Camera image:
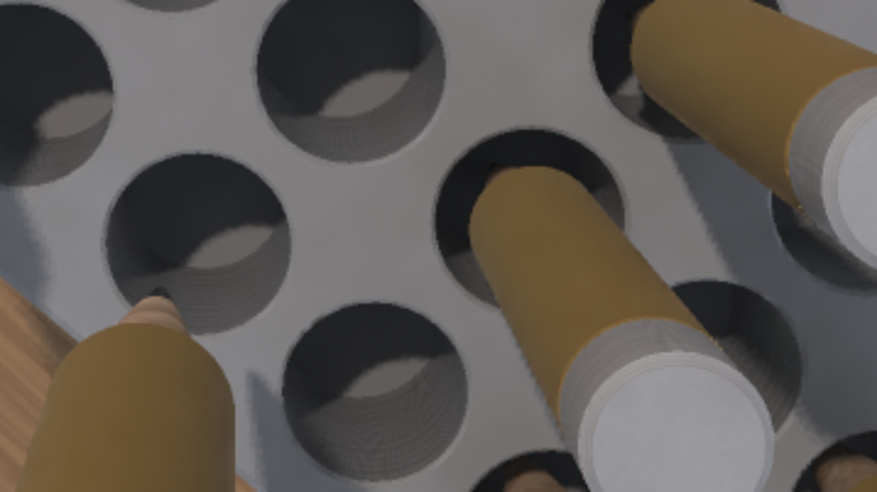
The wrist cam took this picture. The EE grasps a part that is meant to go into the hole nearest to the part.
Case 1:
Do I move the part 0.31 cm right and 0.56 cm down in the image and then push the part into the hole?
Yes. It's already straight, so go ahead.
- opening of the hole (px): [198, 246]
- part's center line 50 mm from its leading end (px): [131, 466]
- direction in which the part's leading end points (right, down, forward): [0.06, -0.11, 0.99]

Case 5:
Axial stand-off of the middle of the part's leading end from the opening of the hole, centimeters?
Hard to tell when looking along the axis: about 3.50 to 6.00 cm. A side view would settle it.
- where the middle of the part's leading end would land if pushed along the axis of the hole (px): [174, 204]
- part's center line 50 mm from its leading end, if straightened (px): [132, 466]
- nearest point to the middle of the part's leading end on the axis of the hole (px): [188, 343]
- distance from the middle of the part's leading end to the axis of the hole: 0.64 cm
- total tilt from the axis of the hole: 0.1 deg
